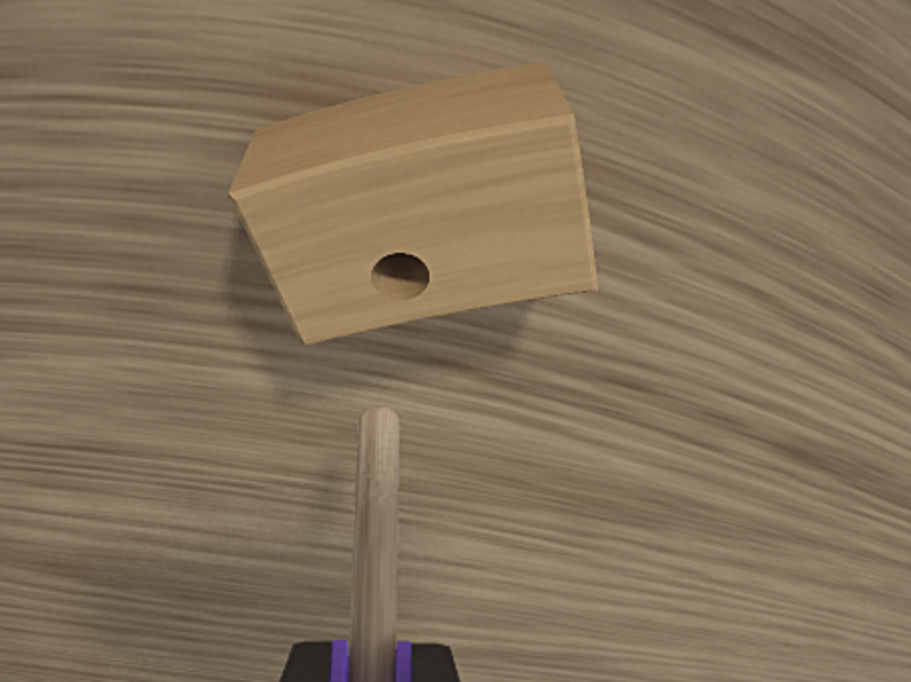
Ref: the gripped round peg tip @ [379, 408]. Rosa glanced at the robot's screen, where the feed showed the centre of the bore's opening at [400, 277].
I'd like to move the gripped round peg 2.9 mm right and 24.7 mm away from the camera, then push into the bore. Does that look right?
No. That move goes the wrong way. Tilt the gripped round peg's back end 12° toward the camera, pivoting on its tip. Move the gripped round peg 2.9 mm right and 24.7 mm toward the camera. Then slide it straight in.
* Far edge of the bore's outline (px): [399, 300]
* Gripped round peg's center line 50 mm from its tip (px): [371, 674]
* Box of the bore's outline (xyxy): [371, 253, 429, 300]
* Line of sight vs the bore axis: 33°
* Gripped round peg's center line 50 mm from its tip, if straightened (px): [371, 648]
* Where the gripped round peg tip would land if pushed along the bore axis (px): [380, 385]
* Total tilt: 12°
